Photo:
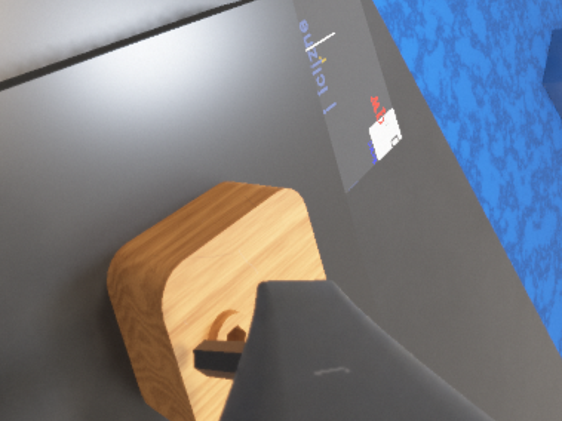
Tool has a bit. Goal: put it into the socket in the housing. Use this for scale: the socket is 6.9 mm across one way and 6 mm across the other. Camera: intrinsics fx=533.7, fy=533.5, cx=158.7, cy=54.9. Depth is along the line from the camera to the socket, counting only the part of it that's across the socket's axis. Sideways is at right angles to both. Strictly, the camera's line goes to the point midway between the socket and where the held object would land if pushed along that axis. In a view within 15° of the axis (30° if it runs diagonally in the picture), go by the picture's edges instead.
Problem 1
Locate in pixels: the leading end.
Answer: [204, 357]
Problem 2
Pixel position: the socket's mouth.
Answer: [235, 341]
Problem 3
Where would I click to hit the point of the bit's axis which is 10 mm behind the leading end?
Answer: [234, 360]
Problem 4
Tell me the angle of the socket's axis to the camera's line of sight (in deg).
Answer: 49°
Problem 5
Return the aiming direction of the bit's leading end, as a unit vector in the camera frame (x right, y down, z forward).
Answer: [-0.48, 0.39, 0.78]
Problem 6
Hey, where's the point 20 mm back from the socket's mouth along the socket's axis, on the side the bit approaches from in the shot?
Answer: [312, 376]
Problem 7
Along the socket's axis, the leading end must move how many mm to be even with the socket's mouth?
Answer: 4.5 mm
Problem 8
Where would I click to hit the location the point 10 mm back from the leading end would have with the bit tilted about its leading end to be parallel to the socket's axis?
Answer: [241, 376]
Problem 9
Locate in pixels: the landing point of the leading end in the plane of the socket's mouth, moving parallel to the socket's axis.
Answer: [189, 350]
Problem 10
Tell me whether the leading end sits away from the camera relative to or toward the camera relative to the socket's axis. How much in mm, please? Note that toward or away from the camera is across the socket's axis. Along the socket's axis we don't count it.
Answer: toward, 12.3 mm
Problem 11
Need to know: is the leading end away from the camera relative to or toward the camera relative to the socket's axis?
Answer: toward
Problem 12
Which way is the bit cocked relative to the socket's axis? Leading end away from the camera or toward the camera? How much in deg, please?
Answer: away, 15°
